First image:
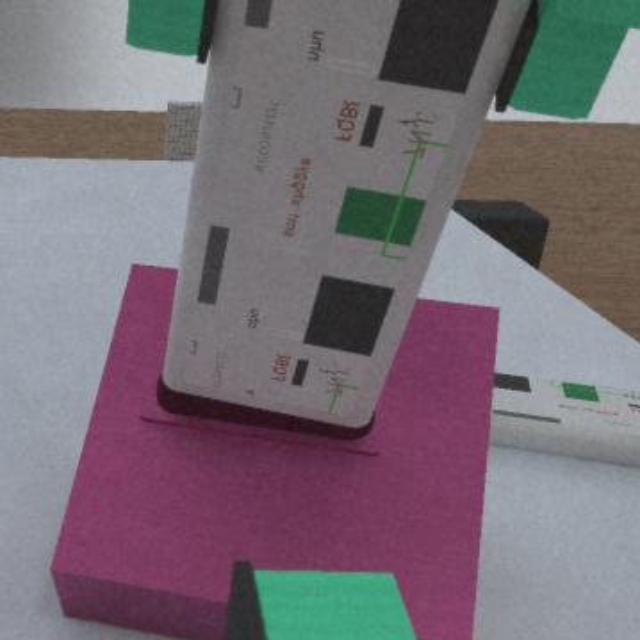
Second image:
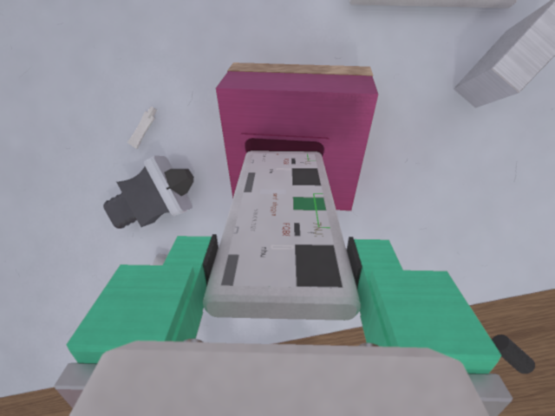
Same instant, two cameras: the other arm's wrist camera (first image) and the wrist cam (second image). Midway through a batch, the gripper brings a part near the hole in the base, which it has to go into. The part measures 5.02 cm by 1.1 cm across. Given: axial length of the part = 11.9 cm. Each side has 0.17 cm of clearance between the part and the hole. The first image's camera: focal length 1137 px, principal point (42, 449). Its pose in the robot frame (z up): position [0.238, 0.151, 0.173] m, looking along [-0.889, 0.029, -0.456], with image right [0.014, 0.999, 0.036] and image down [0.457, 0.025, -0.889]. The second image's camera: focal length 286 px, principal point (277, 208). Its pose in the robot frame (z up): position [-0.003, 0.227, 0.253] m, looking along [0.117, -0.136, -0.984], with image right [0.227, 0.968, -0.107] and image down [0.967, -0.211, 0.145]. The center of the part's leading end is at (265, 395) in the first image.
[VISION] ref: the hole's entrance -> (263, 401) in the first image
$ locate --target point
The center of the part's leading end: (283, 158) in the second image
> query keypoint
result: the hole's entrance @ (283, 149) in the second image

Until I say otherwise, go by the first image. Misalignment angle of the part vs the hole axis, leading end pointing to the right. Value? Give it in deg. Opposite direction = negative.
-6.5
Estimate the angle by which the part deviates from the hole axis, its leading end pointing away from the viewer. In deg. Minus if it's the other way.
-9.3
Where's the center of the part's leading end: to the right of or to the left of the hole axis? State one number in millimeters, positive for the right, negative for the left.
+0.3
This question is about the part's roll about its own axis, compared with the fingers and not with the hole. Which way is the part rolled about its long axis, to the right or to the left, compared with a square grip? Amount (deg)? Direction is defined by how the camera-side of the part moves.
0.0°
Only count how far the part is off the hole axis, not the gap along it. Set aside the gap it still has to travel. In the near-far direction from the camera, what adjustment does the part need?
Move it farther from the camera.
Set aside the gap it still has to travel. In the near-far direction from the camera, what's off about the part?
It's too near the camera.
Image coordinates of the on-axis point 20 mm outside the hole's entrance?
(266, 356)
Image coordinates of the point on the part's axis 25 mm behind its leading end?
(284, 324)
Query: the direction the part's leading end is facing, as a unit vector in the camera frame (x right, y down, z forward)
[-0.01, 0.61, 0.79]
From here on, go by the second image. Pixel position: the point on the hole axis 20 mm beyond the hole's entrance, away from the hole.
(280, 166)
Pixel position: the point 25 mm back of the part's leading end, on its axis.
(283, 175)
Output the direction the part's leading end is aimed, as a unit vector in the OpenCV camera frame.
[0.02, -0.55, 0.83]
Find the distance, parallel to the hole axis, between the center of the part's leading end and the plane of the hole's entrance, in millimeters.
6.9 mm
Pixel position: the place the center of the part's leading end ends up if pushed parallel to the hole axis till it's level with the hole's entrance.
(284, 152)
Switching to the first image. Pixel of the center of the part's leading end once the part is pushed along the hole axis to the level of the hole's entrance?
(264, 410)
